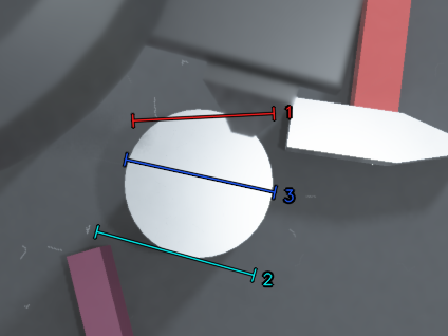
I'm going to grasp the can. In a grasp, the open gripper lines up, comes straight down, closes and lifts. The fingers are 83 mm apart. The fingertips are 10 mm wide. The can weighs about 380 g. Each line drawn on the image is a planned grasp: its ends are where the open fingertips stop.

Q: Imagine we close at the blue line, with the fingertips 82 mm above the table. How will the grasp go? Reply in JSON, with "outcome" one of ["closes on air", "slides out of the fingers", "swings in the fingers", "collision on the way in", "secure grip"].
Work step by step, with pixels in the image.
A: Open fingertips: [125, 159] and [274, 192]
Way in: clear.
The fingers overlap it by 28 mm from their tips.
Width at the pads: 73 mm
Once gripped, the pads press on it head-on.
Weight: about 380 g
Center of mass: [205, 186], 5 mm horizontally from the middle of where it's gripped
The pads can hold that.
Answer: {"outcome": "secure grip"}
